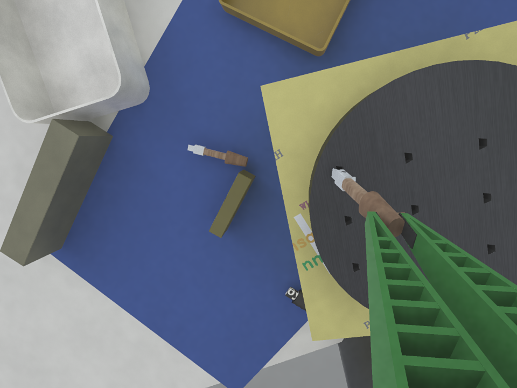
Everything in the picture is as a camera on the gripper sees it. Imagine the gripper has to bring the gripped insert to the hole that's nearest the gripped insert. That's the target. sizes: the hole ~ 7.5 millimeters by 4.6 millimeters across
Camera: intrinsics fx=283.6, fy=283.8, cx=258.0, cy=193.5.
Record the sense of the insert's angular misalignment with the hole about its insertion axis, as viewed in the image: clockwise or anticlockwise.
clockwise
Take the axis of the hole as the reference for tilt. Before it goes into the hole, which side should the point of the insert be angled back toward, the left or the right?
It should be angled back toward the right.
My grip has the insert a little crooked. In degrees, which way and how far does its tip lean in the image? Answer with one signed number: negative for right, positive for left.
17.3°
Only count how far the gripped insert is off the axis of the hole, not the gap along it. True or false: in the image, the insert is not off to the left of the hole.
False
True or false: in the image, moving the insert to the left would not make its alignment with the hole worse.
False
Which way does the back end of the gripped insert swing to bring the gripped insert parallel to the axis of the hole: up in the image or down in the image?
Up
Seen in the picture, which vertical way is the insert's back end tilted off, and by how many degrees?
Down, 14.9°
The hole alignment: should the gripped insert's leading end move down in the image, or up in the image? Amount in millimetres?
Up, 1.1 mm
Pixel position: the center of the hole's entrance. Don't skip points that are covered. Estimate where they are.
(340, 170)
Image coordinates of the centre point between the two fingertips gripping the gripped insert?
(386, 218)
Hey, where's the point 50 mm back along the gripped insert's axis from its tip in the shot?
(373, 207)
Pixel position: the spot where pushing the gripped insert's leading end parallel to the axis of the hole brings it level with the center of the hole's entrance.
(334, 172)
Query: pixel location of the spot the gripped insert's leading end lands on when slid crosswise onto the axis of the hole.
(340, 170)
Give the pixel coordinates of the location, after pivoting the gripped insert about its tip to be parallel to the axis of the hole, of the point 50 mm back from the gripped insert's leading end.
(347, 184)
